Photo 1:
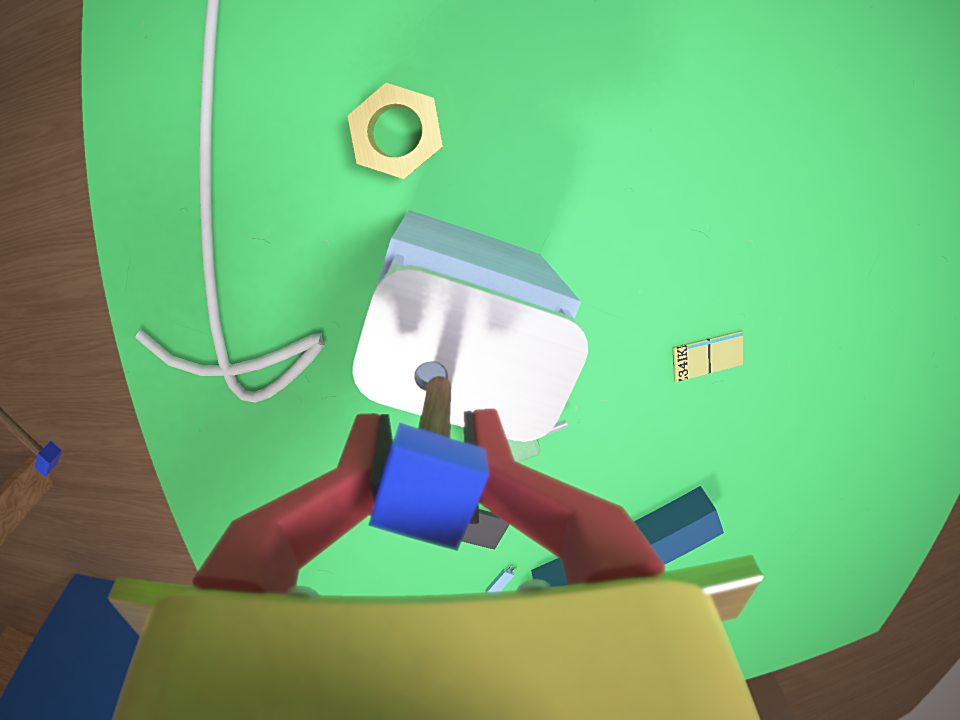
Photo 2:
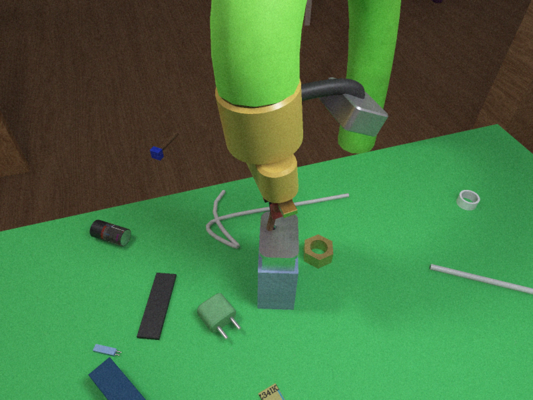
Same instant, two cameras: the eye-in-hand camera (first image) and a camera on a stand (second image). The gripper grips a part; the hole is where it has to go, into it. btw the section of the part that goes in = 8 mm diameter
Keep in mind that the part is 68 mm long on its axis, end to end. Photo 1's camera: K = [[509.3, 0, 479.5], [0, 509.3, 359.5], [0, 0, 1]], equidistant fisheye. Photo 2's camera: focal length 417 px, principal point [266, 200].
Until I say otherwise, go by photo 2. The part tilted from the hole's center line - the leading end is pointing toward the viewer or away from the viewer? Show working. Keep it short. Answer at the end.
If it were straight, the part would be seen about 40° from end-on
It's seen about 44° from end-on
Its back end leans 44 - 40 = 4° away from the viewer, so its leading end points toward the viewer
Final answer: Toward
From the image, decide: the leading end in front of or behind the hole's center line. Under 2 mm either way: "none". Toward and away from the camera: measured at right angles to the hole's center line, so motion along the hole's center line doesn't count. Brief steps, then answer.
Photo 2: leading end at [269, 228], hole at [272, 226]
Photo 1: leading end at [439, 388], hole at [430, 376]
Let g be the gap along the axis, d the offset away from photo 2's camera, and s the offset to the right in photo 2
s ≈ -2.6 mm
In photo 2 it looks -2.2 mm out along the axis: 0.64 g + 0.77 d = -2.2
In photo 1 it looks 2.8 mm across the axis (right is positive): -0.97 d + 0.26 s = 2.8
Solving: g = 0.9 mm, d = -3.6 mm
Final answer: In front
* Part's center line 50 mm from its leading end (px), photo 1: [430, 460]
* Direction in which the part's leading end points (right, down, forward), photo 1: [-0.04, -0.25, 0.97]
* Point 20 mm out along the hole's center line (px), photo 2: [272, 215]
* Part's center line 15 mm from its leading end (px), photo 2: [271, 219]
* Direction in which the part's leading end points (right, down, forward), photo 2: [-0.16, 0.73, 0.67]
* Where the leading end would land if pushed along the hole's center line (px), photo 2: [269, 228]
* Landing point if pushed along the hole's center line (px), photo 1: [439, 387]
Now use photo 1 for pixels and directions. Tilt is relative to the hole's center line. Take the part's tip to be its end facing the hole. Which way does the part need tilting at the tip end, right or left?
Left
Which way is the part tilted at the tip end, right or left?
Right
